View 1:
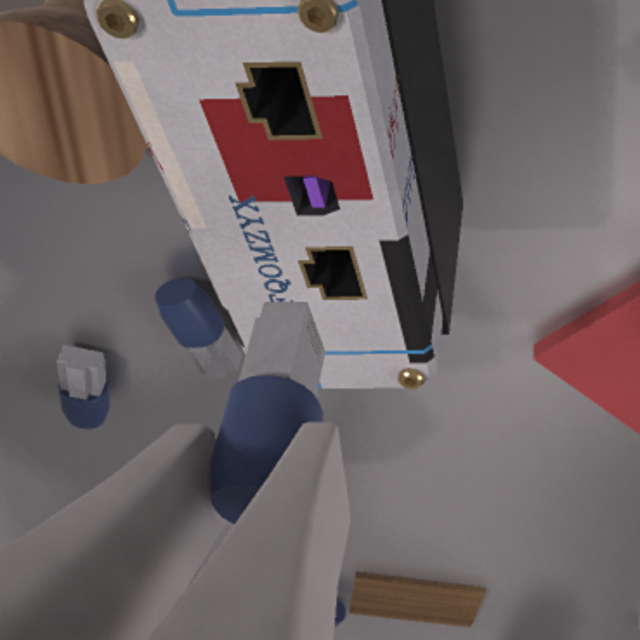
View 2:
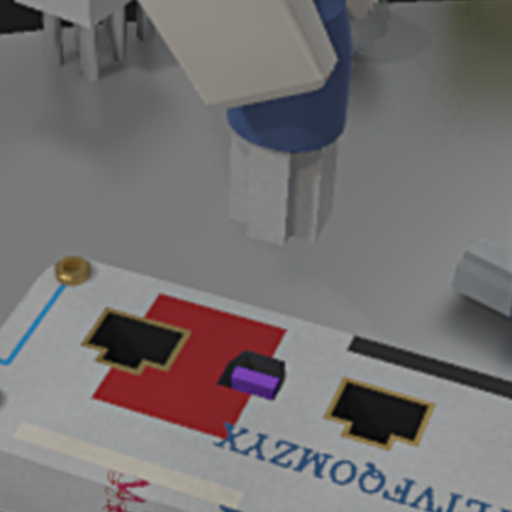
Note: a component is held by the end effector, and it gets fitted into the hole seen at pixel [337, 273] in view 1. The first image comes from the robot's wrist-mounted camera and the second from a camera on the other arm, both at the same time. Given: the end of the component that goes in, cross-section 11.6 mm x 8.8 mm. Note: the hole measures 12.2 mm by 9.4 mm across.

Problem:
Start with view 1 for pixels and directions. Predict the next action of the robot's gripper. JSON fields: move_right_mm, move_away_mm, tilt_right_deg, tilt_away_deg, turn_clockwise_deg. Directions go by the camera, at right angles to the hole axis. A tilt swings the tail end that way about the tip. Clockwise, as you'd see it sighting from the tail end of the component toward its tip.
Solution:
{"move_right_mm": 4.7, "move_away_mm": 15.8, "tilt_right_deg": 0, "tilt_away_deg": -1, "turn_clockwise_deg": 0}
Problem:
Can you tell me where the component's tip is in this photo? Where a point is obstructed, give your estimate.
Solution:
(295, 326)
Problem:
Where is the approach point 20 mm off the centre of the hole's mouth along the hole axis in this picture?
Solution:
(319, 355)
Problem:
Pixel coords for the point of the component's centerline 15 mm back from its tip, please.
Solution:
(277, 403)
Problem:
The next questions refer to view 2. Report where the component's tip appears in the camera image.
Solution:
(280, 216)
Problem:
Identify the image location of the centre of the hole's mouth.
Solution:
(379, 411)
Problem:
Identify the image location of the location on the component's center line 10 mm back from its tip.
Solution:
(284, 154)
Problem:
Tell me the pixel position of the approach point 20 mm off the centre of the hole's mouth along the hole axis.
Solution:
(393, 305)
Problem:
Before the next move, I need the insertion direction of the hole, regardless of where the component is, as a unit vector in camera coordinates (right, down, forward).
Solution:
[-0.02, 0.66, 0.75]
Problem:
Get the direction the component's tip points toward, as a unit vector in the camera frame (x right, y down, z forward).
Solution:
[-0.03, 0.66, 0.75]
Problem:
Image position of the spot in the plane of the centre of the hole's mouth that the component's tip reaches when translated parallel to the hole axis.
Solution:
(273, 370)
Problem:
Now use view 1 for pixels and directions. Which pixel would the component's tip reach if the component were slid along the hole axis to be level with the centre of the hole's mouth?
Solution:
(325, 205)
